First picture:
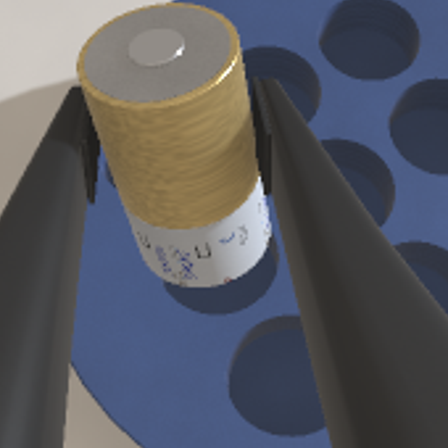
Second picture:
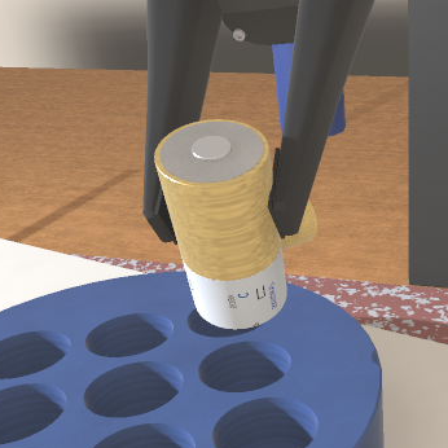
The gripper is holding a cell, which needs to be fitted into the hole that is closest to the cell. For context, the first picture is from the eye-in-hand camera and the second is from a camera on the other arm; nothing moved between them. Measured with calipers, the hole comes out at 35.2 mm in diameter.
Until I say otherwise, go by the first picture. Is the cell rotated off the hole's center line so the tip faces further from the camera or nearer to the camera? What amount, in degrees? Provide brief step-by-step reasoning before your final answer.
If it were straight, the cell would be seen about 19° from end-on
It's seen about 38° from end-on
Its top leans 38 - 19 = 19° further from the camera, so its tip points nearer to the camera
=> 19° nearer
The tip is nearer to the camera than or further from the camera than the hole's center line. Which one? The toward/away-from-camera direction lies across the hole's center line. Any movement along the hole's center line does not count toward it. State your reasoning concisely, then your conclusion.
The first picture: tip at [204, 234], hole at [217, 256]
The second picture: tip at [241, 295], hole at [244, 365]
Let g be the gap along the axis, d the offset away from the first picture's camera, and s the offset to the right in the first picture
s ≈ -2.2 mm
In the first picture it looks 6.2 mm out along the axis: 0.3 g + 0.95 d + 0.02 s = 6.2
In the second picture it looks 25.1 mm out along the axis: 0.84 g - 0.53 d + 0.13 s = 25.1
Solving: g = 28.7 mm, d = -2.5 mm
=> nearer
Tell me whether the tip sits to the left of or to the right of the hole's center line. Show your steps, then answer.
Tip at [204, 234], hole at [217, 256]
Gap along the axis ≈ 28.7 mm
Pushed straight in, it lands at [210, 266]
Its miss has a component of 7.7 px to the left
Scale that way ≈ 3.53 px/mm
Offset = 7.7 / 3.53 = 2.2 mm
=> left
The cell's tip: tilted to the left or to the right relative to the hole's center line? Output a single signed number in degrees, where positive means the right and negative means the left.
2
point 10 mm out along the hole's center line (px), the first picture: [215, 246]
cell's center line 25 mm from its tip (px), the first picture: [187, 170]
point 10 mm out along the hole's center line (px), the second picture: [241, 343]
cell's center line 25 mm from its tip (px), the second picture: [230, 243]
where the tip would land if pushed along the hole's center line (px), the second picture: [251, 361]
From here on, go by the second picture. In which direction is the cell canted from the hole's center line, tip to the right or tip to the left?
right
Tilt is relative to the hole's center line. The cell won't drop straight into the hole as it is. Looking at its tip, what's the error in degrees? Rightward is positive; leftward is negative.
+2°
